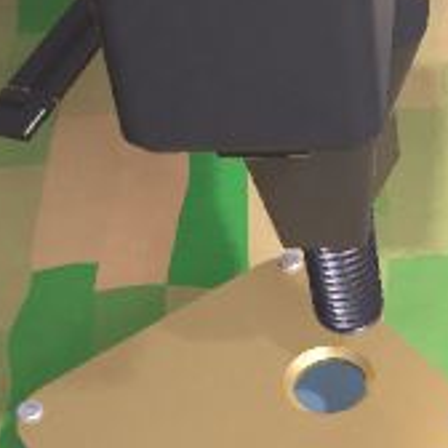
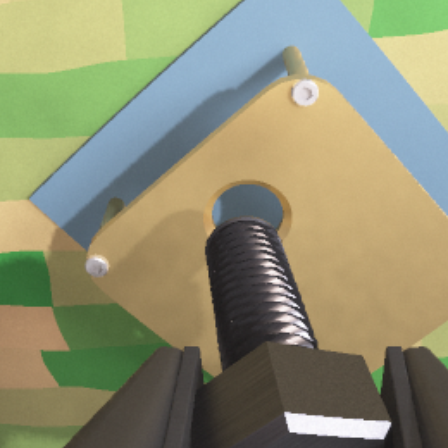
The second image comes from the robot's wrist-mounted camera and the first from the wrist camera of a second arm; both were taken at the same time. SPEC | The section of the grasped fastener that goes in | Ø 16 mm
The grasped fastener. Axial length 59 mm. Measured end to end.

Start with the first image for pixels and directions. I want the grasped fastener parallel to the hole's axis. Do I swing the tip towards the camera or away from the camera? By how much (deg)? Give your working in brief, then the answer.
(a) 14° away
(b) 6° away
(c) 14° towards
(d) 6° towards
Tip at (349, 308)
10 mm back along its center line: (344, 279)
If it were straight, that would be at (345, 276)
The difference has a component of 3.2 px towards the camera
At about 3.27 px/mm, that's 3.2 / 3.27 = 1.0 mm
Its tail end leans asin(1.0 / 10) = 6° that way, so its tip points away from the camera
Answer: d
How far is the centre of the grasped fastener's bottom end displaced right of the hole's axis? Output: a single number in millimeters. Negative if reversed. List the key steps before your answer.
Tip at (349, 308), hole at (329, 379)
Gap along the axis ≈ 22.5 mm
Pushed straight in, it lands at (357, 375)
Its miss has a component of 28.7 px right
Scale that way ≈ 4.28 px/mm
Offset = 28.7 / 4.28 = 6.7 mm
Answer: 6.7
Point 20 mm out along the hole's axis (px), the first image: (320, 320)
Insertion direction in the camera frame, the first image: [0.03, 0.61, 0.79]
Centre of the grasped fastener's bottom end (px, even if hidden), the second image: (243, 247)
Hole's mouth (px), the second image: (247, 219)
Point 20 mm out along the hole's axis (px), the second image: (250, 266)
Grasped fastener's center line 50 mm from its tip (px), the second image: (290, 436)
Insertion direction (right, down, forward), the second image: [-0.10, -0.34, 0.94]
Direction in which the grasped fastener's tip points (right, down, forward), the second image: [-0.19, -0.33, 0.92]
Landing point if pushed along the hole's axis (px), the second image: (241, 195)
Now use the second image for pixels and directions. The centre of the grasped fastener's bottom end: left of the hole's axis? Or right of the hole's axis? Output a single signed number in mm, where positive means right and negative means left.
-1.3
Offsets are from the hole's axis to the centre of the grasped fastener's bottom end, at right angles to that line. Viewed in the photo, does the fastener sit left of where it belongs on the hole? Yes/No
Yes
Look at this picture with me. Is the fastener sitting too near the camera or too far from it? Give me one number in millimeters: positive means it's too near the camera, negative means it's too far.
+6.6 mm
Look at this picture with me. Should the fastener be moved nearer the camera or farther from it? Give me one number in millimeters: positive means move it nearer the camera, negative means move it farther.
-6.6 mm
